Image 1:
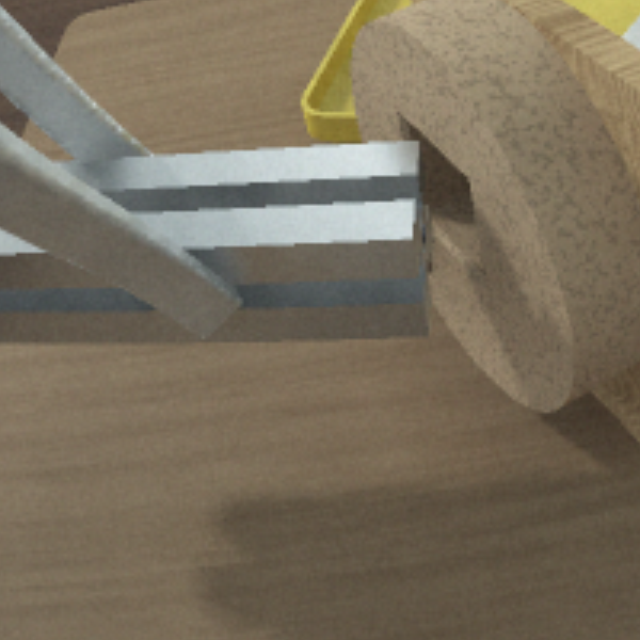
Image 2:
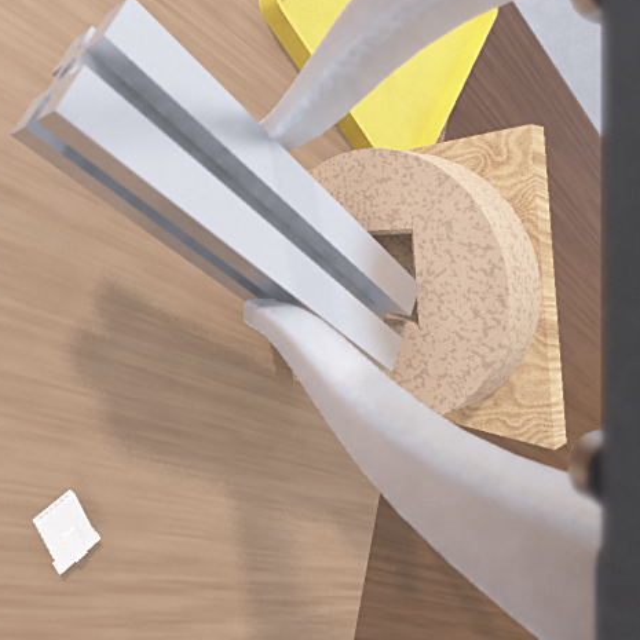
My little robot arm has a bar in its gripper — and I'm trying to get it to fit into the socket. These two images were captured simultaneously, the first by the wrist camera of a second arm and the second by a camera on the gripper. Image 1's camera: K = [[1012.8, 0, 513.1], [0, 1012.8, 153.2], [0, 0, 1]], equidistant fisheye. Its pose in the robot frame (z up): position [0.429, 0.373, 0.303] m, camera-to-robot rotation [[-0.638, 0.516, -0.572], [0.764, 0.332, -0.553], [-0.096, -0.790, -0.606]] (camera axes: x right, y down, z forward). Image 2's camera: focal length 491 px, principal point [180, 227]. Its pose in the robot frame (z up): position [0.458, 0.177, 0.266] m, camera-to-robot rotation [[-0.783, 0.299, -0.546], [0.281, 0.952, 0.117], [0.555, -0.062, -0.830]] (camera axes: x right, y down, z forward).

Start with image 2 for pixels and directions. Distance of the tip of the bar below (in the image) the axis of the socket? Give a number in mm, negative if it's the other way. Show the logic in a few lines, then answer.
Tip at [365, 319], socket at [372, 276]
Gap along the axis ≈ 11.3 mm
Pushed straight in, it lands at [385, 316]
Its miss has a component of 41.1 px down in the image
Scale that way ≈ 2.84 px/mm
Offset = 41.1 / 2.84 = 14.5 mm
Answer: +14.5
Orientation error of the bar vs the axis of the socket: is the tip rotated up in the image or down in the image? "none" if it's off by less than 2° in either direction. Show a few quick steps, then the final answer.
Tip at [365, 319]
50 mm back along its center line: [276, 245]
If it were straight, that would be at [256, 338]
The difference has a component of 89.3 px up in the image
At about 3.5 px/mm, that's 89.3 / 3.5 = 25.5 mm
Its rear end leans asin(25.5 / 50) = 31° that way, so its tip points down in the image
Answer: Down
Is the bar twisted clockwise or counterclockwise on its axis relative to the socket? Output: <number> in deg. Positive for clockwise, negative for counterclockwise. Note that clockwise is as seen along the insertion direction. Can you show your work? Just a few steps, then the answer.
Across its tip, its midline runs from [350, 360] to [379, 281]
Matched to the socket, that would run from [352, 361] to [376, 280]
So it's rolled about 4° clockwise
Answer: +4
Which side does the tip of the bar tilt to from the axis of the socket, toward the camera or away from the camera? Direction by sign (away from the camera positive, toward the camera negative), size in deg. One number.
+9
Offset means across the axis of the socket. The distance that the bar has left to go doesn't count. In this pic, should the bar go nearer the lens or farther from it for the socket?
Farther
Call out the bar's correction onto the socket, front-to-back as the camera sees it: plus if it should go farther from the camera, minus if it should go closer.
+2.1 mm
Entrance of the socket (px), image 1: [441, 200]
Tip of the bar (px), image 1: [424, 238]
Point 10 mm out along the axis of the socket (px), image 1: [403, 217]
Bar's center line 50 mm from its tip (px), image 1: [202, 248]
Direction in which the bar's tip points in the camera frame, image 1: [1.00, -0.06, -0.02]
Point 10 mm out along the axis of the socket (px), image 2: [354, 278]
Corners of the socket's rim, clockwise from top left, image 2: [335, 237], [408, 233], [414, 323], [339, 315]
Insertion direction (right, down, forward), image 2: [0.83, 0.00, 0.56]
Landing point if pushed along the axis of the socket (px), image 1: [469, 216]
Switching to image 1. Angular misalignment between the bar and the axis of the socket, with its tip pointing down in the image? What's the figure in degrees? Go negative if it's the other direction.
+23
